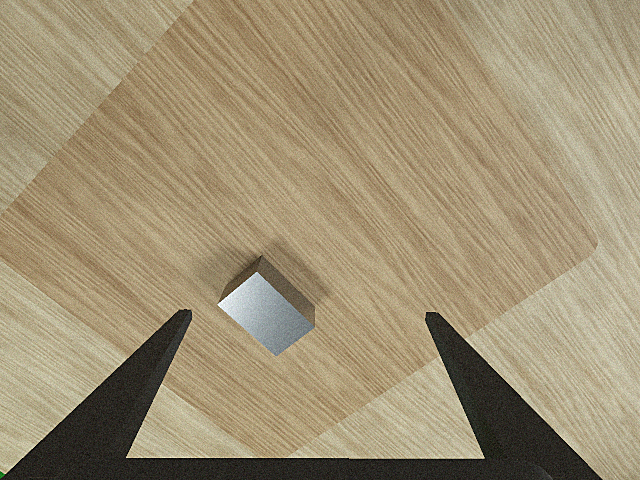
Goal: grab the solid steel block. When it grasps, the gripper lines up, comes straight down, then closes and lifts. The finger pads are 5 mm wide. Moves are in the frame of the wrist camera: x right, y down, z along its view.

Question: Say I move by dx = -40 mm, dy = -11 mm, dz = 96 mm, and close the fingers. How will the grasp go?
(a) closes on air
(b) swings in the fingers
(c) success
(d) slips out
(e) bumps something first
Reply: d
